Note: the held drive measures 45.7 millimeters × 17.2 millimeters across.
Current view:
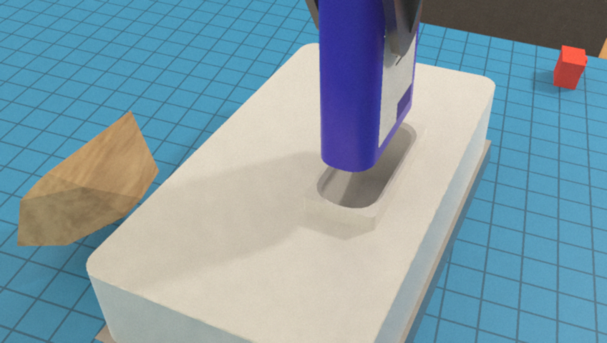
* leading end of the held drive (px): (368, 129)
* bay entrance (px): (369, 158)
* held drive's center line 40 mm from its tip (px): (373, 12)
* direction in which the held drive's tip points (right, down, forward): [0.03, 0.78, 0.63]
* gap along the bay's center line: 12 mm
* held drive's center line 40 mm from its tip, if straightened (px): (373, 12)
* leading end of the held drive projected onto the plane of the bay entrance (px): (367, 159)
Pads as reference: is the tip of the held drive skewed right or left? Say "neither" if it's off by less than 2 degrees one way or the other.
right
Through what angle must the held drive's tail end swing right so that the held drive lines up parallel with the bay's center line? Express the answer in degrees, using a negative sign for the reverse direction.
0
